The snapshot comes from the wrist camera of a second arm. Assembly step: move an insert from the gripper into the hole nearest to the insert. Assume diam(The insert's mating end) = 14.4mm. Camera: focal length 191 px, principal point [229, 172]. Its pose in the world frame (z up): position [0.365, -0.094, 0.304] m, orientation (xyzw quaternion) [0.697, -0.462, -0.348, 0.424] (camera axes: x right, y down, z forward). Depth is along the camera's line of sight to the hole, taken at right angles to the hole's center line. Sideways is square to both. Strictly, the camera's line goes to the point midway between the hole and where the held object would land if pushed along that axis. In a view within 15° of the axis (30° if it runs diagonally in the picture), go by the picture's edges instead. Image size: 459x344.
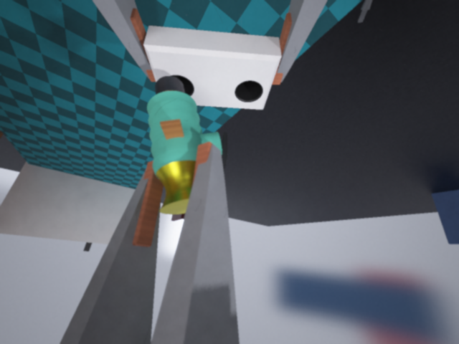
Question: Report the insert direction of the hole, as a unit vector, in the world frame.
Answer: [-0.02, 0.08, -1.00]
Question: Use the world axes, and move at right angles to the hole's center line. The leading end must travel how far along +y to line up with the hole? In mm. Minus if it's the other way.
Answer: -4.9
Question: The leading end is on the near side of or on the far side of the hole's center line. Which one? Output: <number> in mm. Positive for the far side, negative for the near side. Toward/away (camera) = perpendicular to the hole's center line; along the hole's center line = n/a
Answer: -8.4
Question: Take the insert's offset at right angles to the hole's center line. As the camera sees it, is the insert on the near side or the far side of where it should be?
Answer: the near side
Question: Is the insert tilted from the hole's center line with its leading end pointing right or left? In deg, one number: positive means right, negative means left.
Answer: -13.2
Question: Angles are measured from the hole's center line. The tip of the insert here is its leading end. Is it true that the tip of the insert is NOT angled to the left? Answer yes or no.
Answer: no
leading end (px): [169, 87]
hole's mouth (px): [179, 87]
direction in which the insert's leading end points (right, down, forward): [-0.23, -0.90, 0.37]
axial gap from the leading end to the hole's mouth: 10.3 mm
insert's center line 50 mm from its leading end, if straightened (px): [153, 175]
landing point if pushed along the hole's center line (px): [172, 73]
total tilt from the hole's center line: 13.9 degrees
